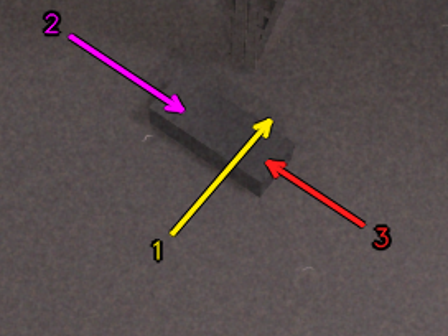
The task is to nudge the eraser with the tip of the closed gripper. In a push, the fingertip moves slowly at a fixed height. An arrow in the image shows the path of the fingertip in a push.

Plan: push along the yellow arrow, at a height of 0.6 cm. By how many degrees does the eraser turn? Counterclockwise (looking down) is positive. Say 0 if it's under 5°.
57
